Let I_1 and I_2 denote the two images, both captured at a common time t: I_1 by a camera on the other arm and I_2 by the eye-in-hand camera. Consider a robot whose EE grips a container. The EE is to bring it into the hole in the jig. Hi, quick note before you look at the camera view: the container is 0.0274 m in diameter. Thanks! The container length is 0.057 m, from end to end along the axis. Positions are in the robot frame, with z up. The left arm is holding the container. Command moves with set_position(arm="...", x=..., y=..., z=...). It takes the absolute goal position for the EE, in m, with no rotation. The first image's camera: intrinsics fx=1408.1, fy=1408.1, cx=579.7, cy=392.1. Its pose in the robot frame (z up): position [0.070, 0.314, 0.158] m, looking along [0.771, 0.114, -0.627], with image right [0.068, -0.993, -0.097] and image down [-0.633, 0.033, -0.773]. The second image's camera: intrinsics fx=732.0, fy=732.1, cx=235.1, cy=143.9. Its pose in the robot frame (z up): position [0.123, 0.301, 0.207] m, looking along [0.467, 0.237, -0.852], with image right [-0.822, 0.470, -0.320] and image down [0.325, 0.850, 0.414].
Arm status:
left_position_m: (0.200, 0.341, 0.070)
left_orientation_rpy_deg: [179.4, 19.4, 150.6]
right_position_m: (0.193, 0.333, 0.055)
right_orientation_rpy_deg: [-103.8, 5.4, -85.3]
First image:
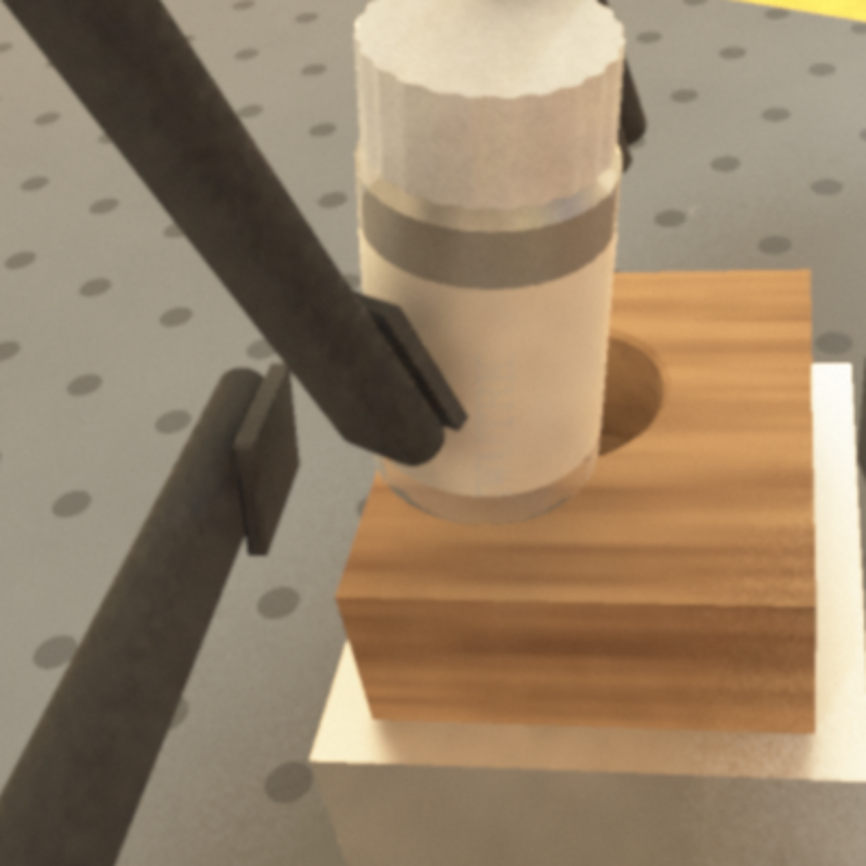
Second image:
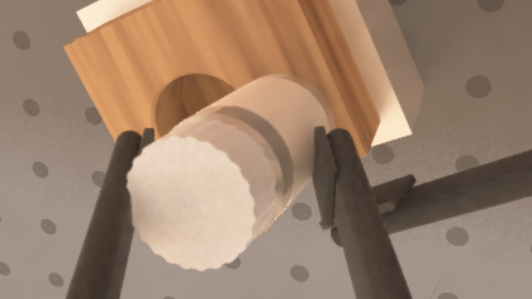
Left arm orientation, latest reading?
[179.4, 19.4, 150.6]
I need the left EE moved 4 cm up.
set_position(arm="left", x=0.200, y=0.341, z=0.110)
